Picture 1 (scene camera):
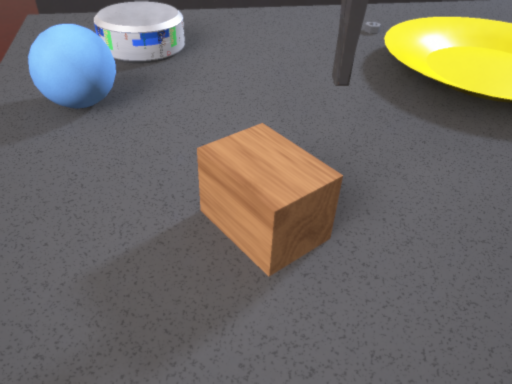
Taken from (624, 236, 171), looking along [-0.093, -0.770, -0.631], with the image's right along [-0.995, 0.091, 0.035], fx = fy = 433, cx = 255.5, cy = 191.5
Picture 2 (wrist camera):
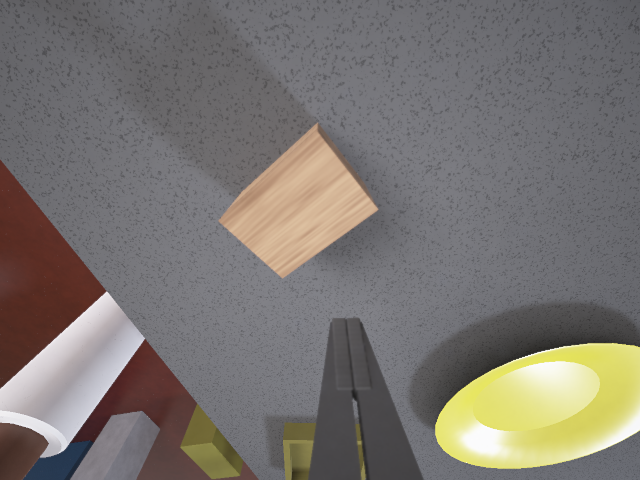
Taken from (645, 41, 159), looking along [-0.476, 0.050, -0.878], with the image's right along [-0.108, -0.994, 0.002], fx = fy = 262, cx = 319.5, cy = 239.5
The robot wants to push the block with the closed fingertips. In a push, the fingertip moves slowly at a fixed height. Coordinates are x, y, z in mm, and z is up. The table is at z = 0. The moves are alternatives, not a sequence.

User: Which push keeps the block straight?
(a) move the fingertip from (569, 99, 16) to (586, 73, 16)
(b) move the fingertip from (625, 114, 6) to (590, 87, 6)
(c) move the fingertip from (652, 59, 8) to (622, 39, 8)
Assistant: (a)
